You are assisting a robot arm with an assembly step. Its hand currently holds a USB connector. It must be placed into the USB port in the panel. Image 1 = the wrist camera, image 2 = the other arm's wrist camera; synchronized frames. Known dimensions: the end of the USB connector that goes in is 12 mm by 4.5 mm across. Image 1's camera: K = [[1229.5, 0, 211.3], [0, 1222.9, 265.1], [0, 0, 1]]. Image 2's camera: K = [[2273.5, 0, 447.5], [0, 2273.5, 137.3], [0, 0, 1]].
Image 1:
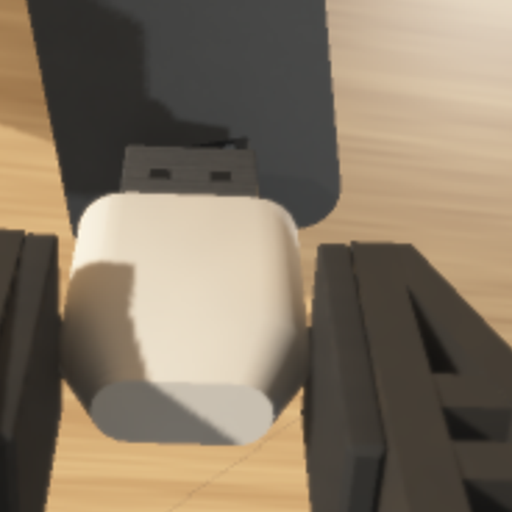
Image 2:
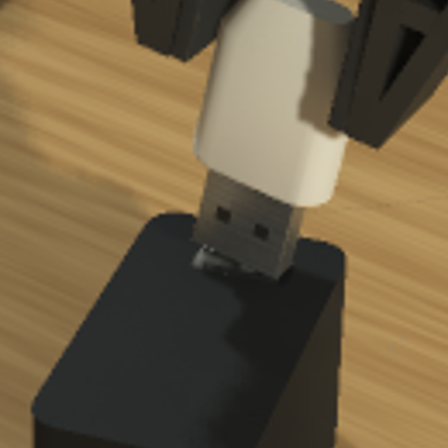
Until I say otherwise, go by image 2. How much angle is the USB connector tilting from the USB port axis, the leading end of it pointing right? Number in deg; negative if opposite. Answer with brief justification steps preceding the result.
Leading end at (241, 253)
30 mm back along its center line: (293, 46)
If it were straight, that would be at (246, 45)
The difference has a component of 46.6 px right
At about 8.59 px/mm, that's 46.6 / 8.59 = 5.4 mm
Its back end leans asin(5.4 / 30) = 10° that way, so its leading end points left
=> -10
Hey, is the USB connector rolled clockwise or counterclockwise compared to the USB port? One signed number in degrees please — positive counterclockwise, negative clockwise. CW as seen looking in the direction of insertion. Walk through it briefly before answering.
Across its leading end, its midline runs from (198, 233) to (283, 273)
Matched to the USB port, that would run from (195, 237) to (286, 269)
So it's rolled about 9° clockwise
=> -9
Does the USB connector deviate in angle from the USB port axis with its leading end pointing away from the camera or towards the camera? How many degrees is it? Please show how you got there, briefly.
If it were straight, the USB connector would be seen about 54° from end-on
It's seen about 56° from end-on
Its back end leans 56 - 54 = 2° away from the camera, so its leading end points towards the camera
=> towards, 2°
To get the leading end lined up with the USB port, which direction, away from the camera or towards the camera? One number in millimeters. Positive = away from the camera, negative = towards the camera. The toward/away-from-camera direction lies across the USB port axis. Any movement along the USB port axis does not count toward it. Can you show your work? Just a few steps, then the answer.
Image 2: leading end at (241, 253), USB port at (244, 264)
Image 1: leading end at (190, 168), USB port at (188, 171)
Let g be the gap along the axis, d the offset away from image 2's camera, and s the offset to the right in image 2
s ≈ -0.4 mm
In image 2 it looks 1.4 mm out along the axis: 0.81 g + 0.59 d = 1.4
In image 1 it looks -0.2 mm out along the axis: 0.39 g + 0.92 d + 0.1 s = -0.2
Solving: g = 2.7 mm, d = -1.3 mm
=> 1.3
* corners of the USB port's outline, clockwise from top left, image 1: (119, 158), (249, 136), (254, 183), (127, 205)
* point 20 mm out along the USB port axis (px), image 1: (221, 261)
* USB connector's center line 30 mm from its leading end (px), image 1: (184, 359)
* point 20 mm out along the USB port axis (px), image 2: (248, 130)
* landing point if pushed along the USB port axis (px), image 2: (240, 270)
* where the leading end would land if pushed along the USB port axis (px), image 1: (186, 158)
